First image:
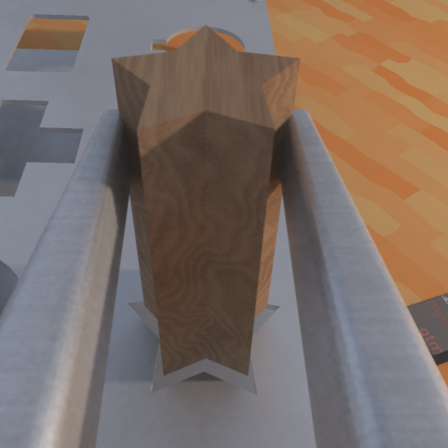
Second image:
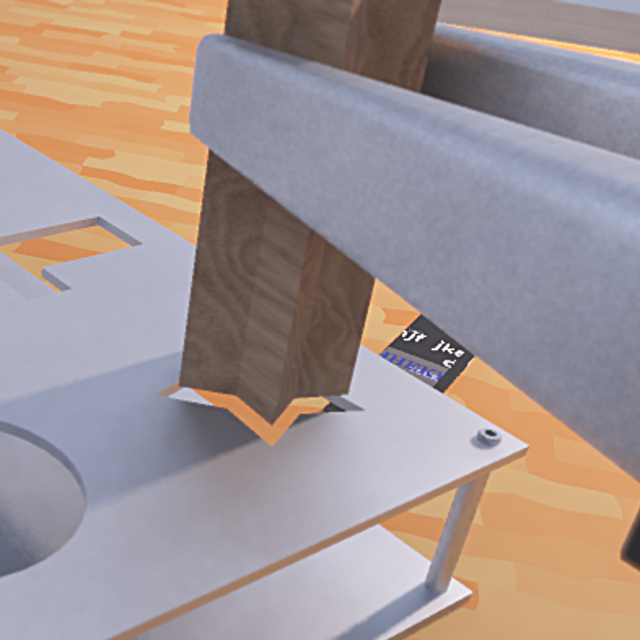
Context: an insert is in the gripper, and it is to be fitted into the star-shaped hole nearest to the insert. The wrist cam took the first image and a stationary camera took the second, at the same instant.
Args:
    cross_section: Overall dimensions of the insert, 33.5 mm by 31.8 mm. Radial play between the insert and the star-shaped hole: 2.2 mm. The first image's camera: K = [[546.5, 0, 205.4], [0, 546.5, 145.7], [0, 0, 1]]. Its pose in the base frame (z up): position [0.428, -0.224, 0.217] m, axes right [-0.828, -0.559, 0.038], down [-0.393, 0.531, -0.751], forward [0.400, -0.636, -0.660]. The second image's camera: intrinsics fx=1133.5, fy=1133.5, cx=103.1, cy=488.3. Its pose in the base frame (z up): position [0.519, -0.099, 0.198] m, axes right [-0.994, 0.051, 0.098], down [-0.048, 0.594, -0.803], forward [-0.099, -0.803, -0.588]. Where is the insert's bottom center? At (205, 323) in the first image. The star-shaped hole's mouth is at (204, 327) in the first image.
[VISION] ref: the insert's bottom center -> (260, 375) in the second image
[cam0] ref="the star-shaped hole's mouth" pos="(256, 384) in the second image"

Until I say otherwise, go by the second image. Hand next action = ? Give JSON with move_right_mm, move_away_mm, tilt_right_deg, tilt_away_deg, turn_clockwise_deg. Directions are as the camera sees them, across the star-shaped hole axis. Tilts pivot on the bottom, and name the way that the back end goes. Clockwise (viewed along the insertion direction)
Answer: {"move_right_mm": -0.3, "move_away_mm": -0.3, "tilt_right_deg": 1, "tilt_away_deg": 2, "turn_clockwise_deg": 0}
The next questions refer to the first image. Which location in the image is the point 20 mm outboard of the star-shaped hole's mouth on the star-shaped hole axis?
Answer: (207, 283)
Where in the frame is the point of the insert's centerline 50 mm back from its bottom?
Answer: (205, 191)
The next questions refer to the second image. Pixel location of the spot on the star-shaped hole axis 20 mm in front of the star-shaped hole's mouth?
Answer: (275, 294)
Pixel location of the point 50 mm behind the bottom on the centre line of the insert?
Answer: (304, 128)
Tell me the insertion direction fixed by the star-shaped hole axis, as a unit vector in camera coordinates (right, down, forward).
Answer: [-0.10, 0.80, 0.59]
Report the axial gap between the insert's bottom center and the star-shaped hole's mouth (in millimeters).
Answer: 2 mm
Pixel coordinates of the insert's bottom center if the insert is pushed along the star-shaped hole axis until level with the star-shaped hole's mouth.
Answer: (258, 384)
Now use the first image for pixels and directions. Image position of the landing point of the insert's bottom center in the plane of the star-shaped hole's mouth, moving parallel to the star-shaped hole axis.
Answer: (205, 327)
